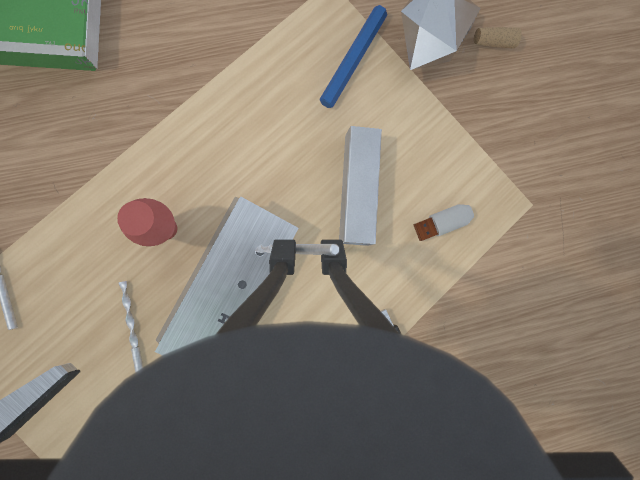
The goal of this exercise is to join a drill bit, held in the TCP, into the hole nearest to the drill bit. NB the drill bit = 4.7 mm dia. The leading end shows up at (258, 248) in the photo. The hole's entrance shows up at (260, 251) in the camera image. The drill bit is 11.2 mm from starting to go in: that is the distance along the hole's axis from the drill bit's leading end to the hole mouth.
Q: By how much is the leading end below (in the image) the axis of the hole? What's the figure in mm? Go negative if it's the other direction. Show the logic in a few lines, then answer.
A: Leading end at (258, 248), hole at (260, 251)
Gap along the axis ≈ 11.2 mm
Pushed straight in, it lands at (257, 248)
Its miss has a component of 3.1 px up in the image
Scale that way ≈ 1.72 px/mm
Offset = 3.1 / 1.72 = 1.8 mm
Answer: -1.8
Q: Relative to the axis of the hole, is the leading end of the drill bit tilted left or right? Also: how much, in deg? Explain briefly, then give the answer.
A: Leading end at (258, 248)
50 mm back along its center line: (306, 249)
If it were straight, that would be at (265, 249)
The difference has a component of 41.4 px right
At about 2.25 px/mm, that's 41.4 / 2.25 = 18.4 mm
Its tail end leans asin(18.4 / 50) = 22° that way, so its leading end points left
Answer: 22° left
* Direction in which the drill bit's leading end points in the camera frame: [-0.56, 0.01, 0.83]
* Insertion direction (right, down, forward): [-0.21, 0.01, 0.98]
